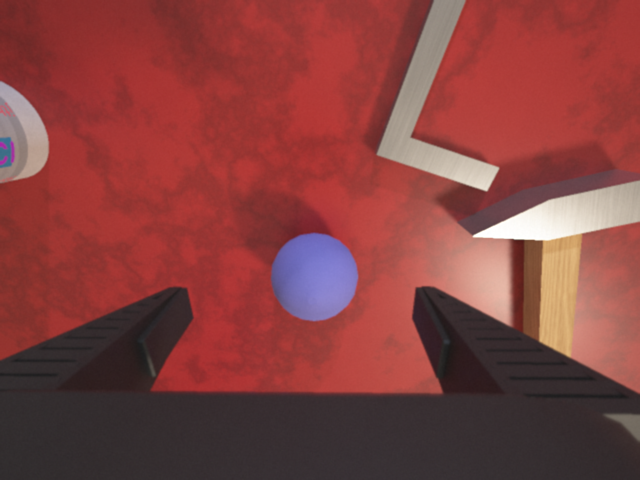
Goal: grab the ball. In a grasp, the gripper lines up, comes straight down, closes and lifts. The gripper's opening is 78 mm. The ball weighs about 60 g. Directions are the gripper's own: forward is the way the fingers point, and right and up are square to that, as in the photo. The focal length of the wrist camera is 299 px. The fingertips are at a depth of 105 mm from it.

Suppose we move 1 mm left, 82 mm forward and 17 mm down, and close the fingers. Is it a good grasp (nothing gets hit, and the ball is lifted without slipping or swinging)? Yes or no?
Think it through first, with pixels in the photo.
Open fingertips: [249, 250] and [374, 249]
Their height above the table: 35 mm
Way in: clear.
The fingers overlap it by 18 mm from their tips.
They meet a corner or a slope.
That's too steep for friction to hold.
Answer: No

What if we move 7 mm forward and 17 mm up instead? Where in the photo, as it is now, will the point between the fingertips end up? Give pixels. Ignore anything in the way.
[300, 250]

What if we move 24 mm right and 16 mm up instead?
[372, 261]

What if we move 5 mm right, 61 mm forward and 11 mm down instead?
[319, 255]

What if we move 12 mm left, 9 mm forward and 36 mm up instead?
[262, 195]

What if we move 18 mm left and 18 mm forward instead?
[259, 276]

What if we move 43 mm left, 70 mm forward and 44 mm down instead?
[244, 296]

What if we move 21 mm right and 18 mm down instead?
[358, 343]

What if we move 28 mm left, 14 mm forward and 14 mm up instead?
[228, 250]
